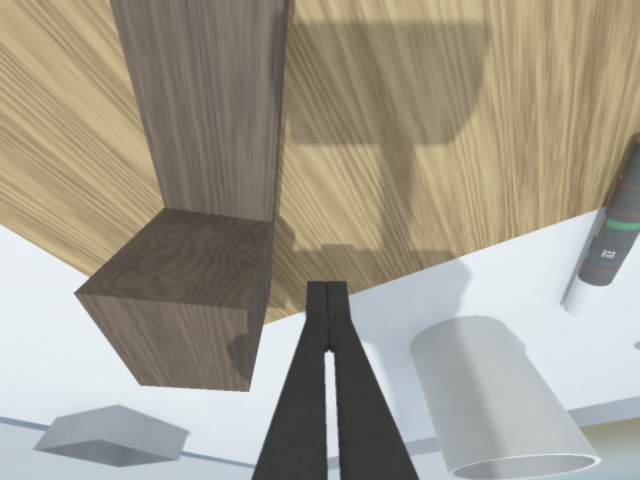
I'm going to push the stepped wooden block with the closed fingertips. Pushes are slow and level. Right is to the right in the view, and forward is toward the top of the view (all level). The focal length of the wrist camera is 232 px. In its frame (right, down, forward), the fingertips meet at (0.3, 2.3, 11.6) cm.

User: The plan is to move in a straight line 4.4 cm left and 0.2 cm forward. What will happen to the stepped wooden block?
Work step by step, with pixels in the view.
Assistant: The push goes from (326, 285) to (237, 282).
In the view, it goes mostly left.
The center of mass is at (212, 264). Projected to the push's height, it's at (204, 281).
The push's line passes through the center of mass.
Pushing left, through the center of mass, slides it with almost no turn.
Answer: It slides along with almost no turn.

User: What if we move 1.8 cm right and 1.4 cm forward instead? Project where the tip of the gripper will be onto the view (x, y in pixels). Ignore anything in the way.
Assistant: (367, 264)

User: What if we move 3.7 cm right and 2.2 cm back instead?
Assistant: (391, 311)
